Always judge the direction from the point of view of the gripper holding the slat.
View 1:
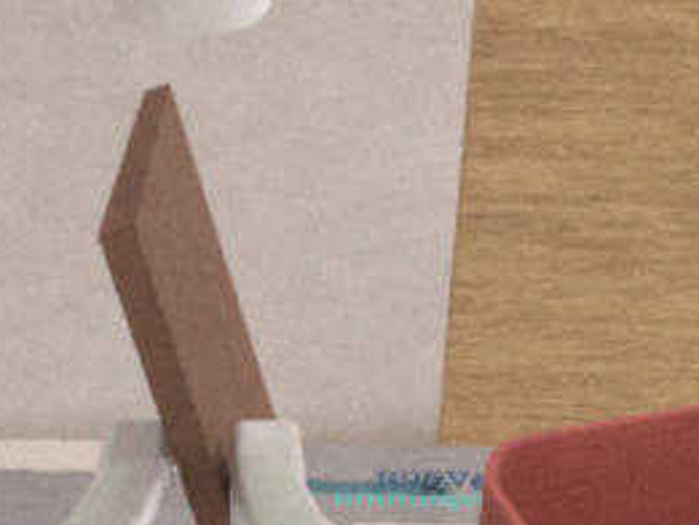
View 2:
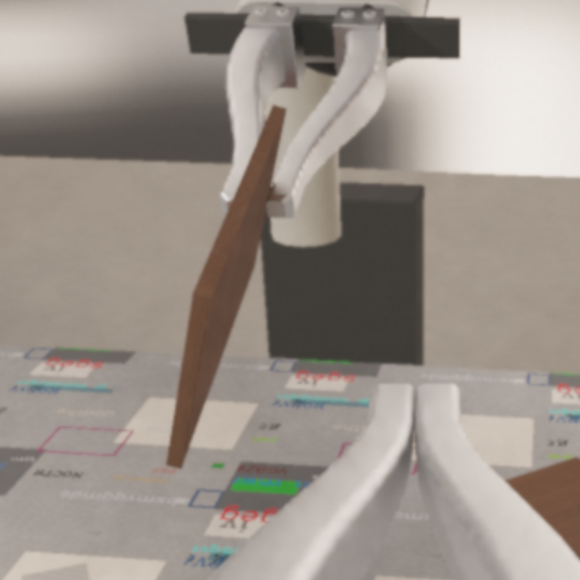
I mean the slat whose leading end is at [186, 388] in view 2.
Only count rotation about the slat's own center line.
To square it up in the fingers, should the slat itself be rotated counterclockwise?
No
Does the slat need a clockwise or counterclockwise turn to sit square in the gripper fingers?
Clockwise
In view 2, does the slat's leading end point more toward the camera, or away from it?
Toward
